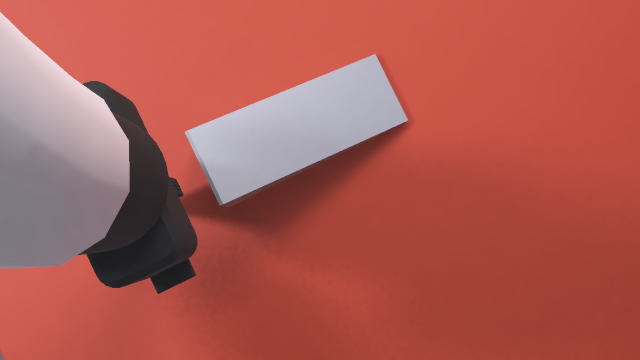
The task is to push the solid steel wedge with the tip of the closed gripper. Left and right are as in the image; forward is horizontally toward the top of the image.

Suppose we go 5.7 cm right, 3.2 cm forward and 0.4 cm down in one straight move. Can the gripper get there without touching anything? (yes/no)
no
